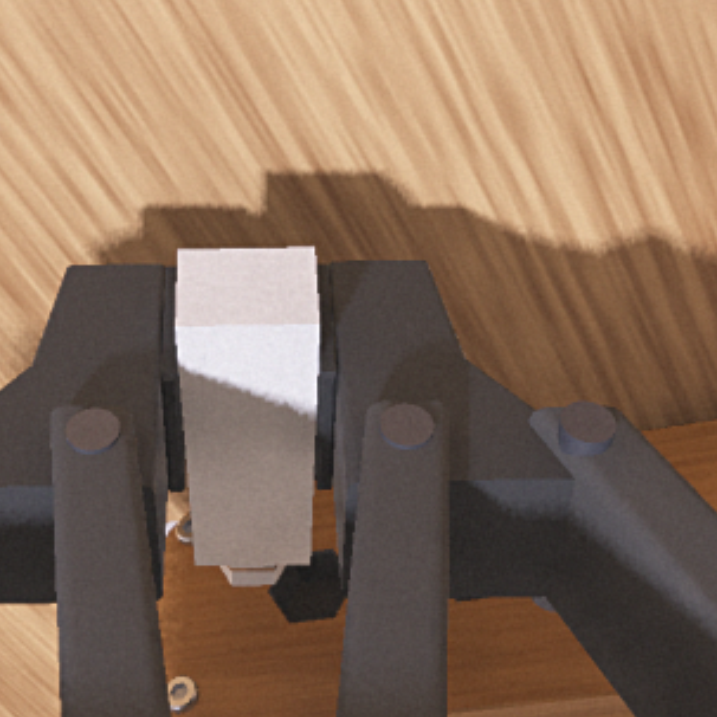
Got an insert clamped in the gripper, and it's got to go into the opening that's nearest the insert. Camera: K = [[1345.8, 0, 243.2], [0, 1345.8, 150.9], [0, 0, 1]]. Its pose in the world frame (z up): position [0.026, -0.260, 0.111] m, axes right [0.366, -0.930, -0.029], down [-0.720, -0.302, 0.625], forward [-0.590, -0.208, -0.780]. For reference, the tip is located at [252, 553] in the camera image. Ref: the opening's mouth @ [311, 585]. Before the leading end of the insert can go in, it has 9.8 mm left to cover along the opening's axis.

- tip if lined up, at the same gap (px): [291, 537]
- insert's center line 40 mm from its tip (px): [248, 340]
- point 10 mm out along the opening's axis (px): [290, 536]
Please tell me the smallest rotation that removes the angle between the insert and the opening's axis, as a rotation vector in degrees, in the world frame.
[-4, 5, 15]
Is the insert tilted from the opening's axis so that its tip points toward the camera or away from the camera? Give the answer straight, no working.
away
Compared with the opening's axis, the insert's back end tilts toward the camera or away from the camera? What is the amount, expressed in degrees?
toward, 11 degrees
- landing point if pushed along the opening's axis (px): [274, 600]
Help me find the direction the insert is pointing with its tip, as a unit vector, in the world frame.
[-0.92, -0.38, -0.10]
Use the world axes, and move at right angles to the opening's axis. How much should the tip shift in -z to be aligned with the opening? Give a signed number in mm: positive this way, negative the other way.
1.4
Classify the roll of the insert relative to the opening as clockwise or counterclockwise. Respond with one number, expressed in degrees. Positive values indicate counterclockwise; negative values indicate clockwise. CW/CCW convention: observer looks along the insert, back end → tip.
1
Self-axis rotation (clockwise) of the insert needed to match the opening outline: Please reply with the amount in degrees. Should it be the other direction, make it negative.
1
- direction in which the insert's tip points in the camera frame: [0.02, 0.71, 0.70]
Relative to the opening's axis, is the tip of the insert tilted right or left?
left
